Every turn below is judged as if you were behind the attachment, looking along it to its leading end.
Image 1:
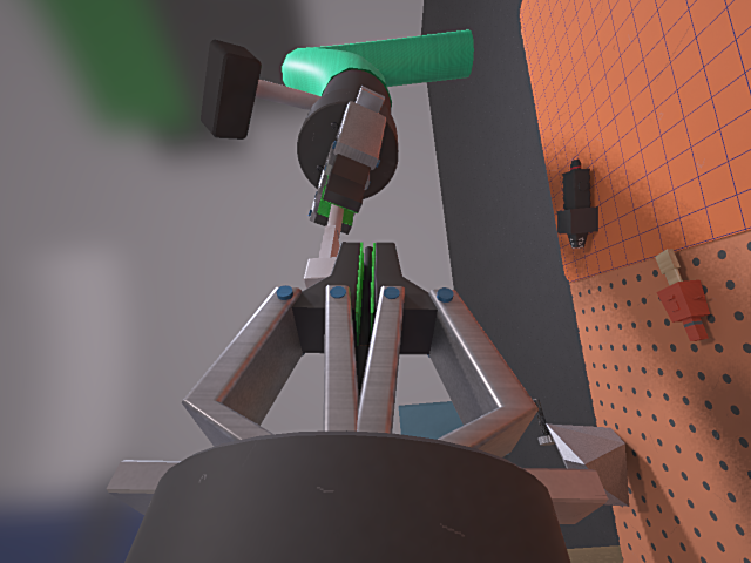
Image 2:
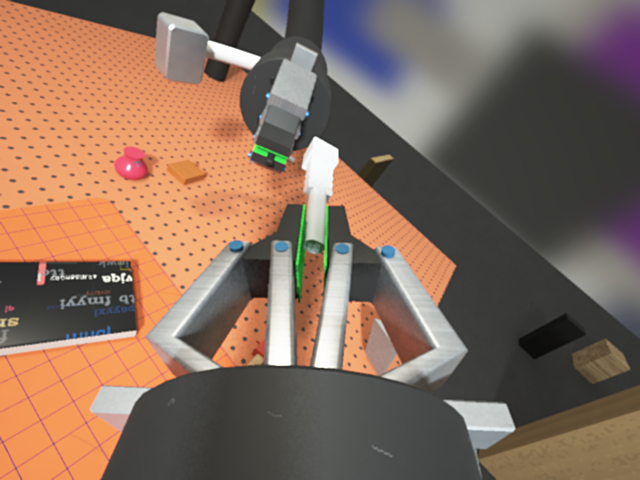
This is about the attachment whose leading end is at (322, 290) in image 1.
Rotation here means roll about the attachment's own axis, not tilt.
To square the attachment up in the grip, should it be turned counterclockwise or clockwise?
counterclockwise
